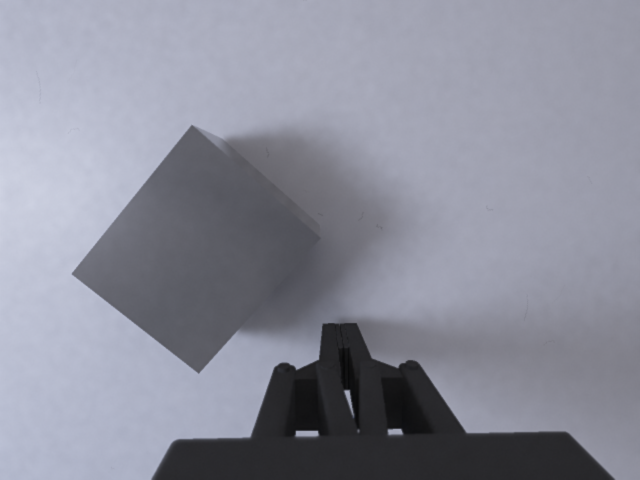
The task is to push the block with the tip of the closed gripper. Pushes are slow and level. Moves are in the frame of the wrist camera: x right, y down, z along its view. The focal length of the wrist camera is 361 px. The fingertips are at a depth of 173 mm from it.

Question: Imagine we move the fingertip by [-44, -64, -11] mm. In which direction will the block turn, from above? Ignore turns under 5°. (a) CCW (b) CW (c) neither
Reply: a

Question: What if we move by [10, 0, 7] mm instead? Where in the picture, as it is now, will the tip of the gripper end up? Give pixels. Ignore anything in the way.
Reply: [358, 338]
